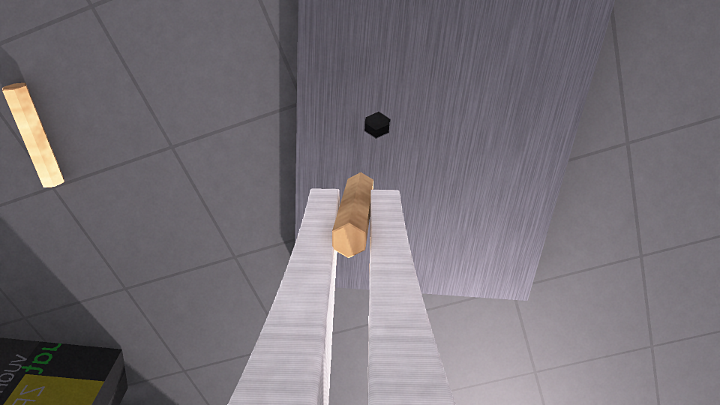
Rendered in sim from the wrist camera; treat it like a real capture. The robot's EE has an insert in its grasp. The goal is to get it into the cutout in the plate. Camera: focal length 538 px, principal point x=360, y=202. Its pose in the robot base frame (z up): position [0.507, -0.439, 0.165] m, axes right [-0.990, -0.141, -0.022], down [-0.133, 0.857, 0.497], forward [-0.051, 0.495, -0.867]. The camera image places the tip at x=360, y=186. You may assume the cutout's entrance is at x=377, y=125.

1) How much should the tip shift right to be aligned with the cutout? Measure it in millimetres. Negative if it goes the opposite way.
4.4
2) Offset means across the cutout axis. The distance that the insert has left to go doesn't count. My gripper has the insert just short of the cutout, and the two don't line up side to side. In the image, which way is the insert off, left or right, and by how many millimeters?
Left, 4.4 mm
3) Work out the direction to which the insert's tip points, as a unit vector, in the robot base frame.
[-0.07, 0.16, -0.98]
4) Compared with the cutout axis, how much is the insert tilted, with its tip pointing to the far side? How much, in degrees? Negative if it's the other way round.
9.8
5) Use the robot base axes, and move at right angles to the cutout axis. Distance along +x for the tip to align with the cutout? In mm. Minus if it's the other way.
-4.0
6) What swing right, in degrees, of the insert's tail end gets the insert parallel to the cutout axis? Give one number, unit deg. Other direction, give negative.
2.7
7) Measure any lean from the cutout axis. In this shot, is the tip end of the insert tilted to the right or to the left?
It's tilted to the right.
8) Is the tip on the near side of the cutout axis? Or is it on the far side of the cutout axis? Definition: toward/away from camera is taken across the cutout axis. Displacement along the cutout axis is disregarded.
Far side
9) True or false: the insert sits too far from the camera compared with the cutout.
True
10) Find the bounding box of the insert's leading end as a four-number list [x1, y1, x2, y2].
[347, 172, 373, 199]
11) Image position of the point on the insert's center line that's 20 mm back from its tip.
x=354, y=214
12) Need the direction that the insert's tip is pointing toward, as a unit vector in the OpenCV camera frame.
[0.07, -0.34, 0.94]
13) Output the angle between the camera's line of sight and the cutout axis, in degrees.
21.7
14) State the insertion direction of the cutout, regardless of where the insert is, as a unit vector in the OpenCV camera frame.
[0.02, -0.50, 0.87]
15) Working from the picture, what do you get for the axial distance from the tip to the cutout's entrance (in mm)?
35.5
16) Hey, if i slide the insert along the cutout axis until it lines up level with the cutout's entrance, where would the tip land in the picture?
x=362, y=132
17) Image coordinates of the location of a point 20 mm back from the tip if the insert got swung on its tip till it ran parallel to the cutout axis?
x=358, y=228
